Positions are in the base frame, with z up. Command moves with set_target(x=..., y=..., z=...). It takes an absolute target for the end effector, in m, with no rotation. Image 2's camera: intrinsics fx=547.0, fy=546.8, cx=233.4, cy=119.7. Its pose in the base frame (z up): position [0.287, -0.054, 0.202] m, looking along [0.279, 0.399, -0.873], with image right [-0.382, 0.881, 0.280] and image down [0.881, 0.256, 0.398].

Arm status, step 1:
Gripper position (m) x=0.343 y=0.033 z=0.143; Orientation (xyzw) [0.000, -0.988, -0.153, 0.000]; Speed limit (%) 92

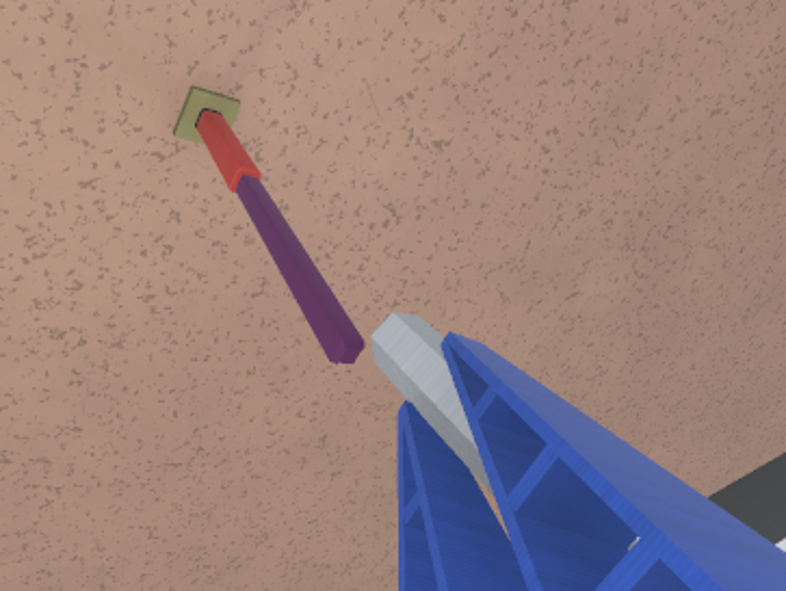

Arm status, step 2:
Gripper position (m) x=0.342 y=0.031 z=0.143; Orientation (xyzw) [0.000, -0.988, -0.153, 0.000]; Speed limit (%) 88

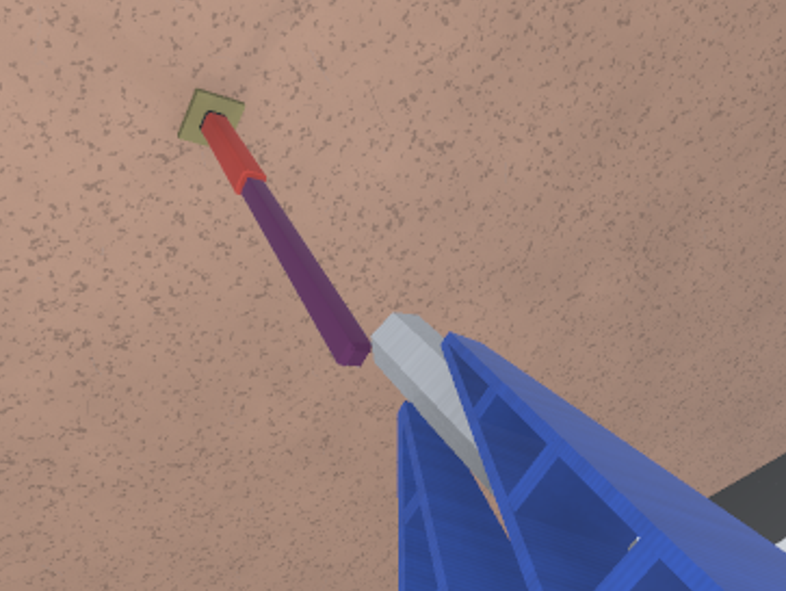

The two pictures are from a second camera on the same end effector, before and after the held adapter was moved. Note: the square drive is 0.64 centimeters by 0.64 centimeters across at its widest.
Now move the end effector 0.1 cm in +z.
set_target(x=0.342, y=0.031, z=0.144)
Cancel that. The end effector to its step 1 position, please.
set_target(x=0.343, y=0.033, z=0.143)
